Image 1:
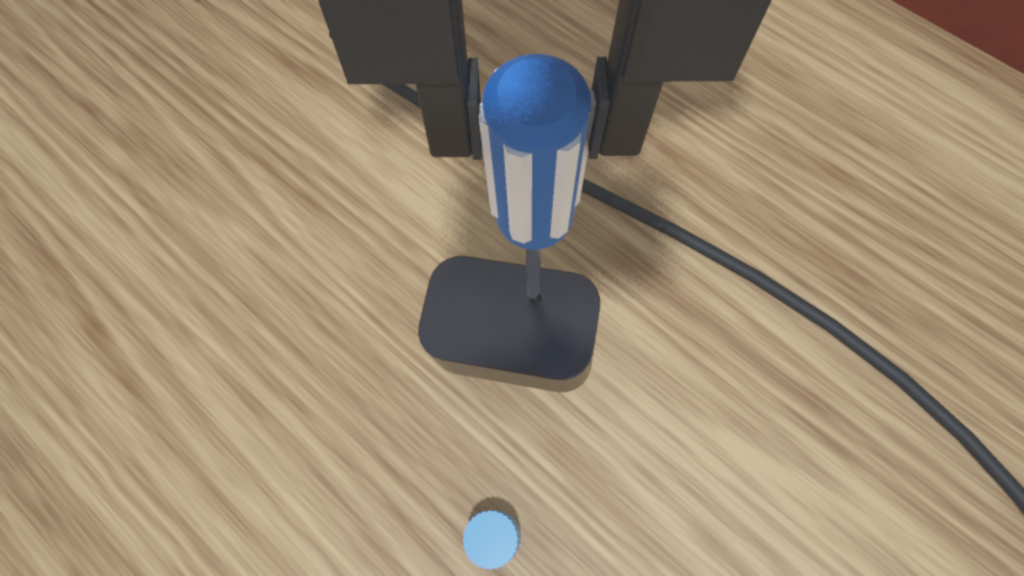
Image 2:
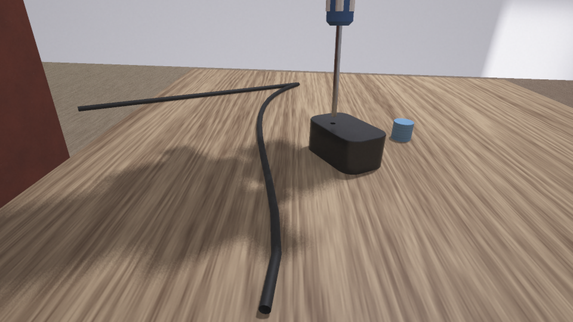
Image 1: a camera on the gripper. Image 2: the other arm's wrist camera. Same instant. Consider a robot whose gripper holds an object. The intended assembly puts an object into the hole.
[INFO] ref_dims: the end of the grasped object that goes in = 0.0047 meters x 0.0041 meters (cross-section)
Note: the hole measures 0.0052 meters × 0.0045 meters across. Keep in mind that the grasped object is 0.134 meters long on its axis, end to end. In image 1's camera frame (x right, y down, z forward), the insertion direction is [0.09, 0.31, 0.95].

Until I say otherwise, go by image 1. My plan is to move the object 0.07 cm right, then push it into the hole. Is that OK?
No. Tilt the object's rear end 3 deg left, pivoting on its tip. Roll it 12 deg clockwise, as seen from its rear end. Then make that move, and slide it straight in.
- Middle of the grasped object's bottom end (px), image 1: (532, 293)
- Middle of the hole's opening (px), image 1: (535, 298)
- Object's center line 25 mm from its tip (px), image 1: (533, 272)
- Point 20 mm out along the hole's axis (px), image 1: (532, 282)
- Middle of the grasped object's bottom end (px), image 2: (334, 116)
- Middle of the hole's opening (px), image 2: (332, 123)
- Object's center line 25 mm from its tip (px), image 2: (335, 87)
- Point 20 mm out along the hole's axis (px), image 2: (334, 101)
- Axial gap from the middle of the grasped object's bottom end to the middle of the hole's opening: 0.66 cm
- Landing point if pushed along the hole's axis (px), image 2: (333, 123)
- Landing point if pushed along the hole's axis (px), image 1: (533, 298)

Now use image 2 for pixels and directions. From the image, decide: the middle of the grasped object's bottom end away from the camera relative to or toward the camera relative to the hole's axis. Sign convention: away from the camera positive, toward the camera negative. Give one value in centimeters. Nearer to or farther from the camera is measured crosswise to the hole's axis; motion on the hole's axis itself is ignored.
-0.05

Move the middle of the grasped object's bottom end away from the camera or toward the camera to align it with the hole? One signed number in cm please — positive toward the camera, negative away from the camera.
-0.05
